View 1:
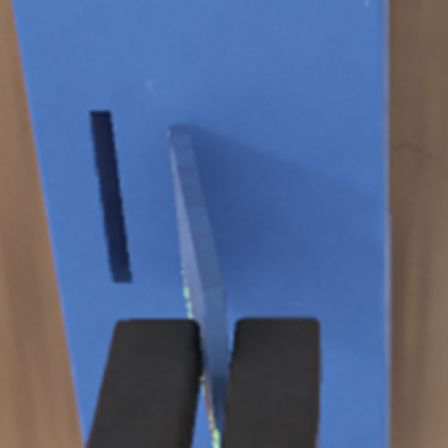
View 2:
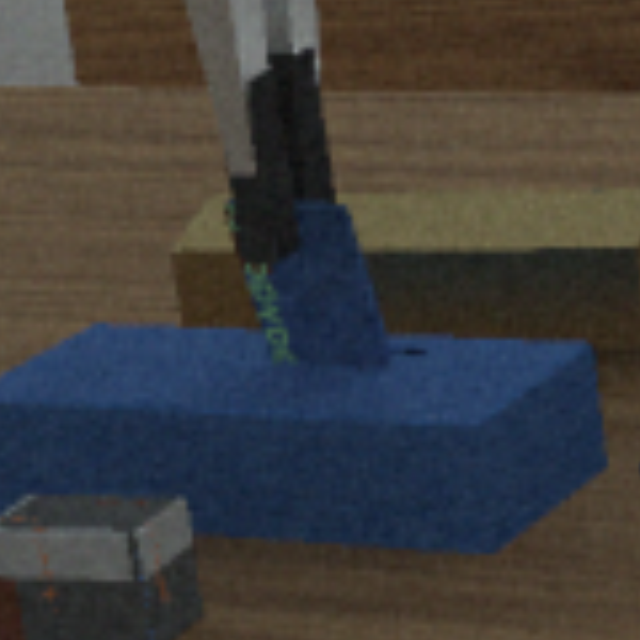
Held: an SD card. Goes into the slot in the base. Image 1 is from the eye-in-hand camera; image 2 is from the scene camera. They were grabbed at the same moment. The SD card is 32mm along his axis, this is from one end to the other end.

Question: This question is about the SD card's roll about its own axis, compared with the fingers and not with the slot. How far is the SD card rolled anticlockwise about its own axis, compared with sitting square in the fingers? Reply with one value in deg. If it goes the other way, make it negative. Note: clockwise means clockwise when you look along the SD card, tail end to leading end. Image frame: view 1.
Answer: 0
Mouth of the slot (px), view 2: (365, 349)
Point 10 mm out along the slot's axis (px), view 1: (94, 251)
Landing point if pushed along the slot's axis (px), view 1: (186, 209)
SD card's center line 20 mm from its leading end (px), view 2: (302, 264)
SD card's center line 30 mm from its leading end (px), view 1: (219, 373)
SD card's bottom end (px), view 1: (185, 212)

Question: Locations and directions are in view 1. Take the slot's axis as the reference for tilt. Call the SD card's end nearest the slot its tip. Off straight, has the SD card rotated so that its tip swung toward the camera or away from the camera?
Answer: Away from the camera
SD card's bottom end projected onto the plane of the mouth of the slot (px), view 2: (333, 365)

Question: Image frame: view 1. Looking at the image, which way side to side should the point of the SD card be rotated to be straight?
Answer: Right

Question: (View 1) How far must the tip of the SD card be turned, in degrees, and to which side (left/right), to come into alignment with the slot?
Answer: 14 degrees, right

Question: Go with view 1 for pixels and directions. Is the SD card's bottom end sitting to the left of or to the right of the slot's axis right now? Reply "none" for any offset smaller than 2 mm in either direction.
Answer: Right

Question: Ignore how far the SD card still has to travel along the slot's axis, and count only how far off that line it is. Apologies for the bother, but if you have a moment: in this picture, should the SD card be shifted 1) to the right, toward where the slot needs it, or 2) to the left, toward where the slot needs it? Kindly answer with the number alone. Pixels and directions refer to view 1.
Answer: 2
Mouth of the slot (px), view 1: (111, 201)
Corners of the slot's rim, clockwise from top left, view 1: (89, 111), (110, 111), (132, 284), (112, 284)
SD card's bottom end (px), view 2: (333, 362)

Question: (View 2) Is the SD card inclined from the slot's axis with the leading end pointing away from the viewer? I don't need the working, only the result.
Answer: Yes
